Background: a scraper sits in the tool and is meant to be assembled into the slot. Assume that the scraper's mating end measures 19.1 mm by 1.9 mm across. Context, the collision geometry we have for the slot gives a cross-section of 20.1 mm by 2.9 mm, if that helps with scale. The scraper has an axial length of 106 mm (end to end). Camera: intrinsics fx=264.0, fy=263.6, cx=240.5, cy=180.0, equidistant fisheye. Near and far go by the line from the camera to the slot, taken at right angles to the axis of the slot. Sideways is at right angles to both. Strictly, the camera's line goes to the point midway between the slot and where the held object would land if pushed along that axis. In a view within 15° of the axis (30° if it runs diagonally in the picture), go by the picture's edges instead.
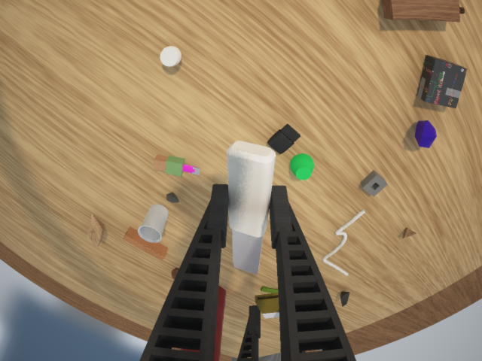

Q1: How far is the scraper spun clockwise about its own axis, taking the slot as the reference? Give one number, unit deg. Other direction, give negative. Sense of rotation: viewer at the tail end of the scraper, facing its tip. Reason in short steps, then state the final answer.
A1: Across its tip, its midline runs from [234, 266] to [256, 274]
Matched to the slot, that would run from [233, 270] to [257, 270]
So it's rolled about 21° clockwise
Answer: 21
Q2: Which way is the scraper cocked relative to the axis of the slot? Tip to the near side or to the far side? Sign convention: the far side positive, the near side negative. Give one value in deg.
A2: 8
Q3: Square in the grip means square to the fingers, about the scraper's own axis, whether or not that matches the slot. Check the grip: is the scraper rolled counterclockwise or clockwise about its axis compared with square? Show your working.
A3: Across its tip, its midline runs from [234, 266] to [256, 274]
Square in the fingers, that would run from [233, 270] to [257, 270]
So it's rolled about 21° clockwise
Answer: clockwise
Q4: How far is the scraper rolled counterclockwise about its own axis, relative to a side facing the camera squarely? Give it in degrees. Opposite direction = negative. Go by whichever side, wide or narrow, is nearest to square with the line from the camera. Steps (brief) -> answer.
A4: Across its tip, its midline runs from [234, 266] to [256, 274]
Square to the camera, that would run from [233, 269] to [257, 271]
So it's rolled about 19° clockwise
Answer: -19
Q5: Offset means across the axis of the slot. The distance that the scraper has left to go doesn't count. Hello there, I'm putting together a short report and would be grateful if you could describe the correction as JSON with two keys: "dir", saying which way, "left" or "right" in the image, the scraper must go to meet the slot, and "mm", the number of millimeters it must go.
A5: {"dir": "right", "mm": 6.3}
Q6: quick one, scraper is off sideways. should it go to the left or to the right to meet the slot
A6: to the right
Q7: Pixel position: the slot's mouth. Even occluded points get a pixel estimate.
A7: [268, 297]
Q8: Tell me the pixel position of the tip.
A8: [245, 270]
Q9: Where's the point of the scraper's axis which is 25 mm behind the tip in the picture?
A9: [246, 252]
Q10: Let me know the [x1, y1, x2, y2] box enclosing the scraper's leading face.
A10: [234, 266, 257, 274]
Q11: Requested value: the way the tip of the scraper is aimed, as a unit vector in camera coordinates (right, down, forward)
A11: [-0.01, 0.75, 0.66]
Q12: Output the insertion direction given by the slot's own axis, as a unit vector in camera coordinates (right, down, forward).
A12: [0.27, 0.75, 0.61]
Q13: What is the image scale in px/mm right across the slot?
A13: 1.1
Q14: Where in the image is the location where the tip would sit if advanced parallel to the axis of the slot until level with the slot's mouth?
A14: [261, 300]
